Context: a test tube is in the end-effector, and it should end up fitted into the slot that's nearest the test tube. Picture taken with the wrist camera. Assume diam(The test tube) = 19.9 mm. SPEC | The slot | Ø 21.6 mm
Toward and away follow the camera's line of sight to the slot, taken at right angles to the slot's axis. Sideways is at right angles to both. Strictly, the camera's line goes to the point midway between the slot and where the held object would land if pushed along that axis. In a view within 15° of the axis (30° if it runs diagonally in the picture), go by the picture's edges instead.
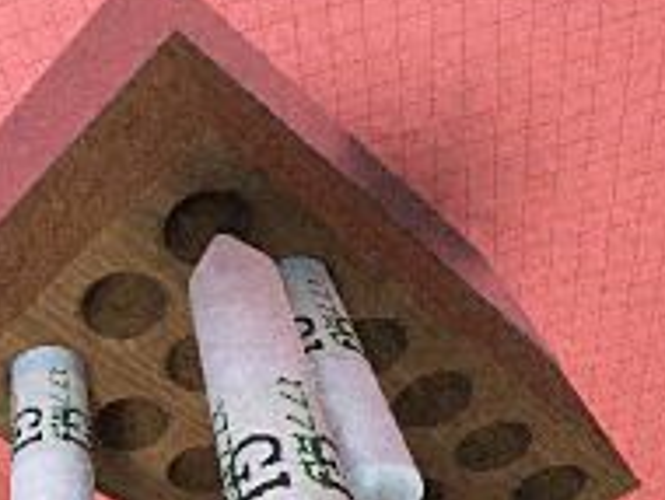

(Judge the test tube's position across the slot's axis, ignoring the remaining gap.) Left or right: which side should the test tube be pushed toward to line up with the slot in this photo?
left
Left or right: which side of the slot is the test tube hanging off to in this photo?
right
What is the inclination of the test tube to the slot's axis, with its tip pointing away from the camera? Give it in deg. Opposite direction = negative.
1.3
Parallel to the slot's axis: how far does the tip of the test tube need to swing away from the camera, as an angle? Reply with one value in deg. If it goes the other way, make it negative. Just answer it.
-1.3
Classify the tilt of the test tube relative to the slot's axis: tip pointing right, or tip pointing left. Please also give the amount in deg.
right, 1.6 degrees
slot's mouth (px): [209, 233]
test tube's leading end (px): [222, 242]
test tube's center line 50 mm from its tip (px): [258, 382]
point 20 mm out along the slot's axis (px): [224, 282]
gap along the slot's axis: 3.0 mm
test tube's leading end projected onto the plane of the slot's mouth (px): [220, 235]
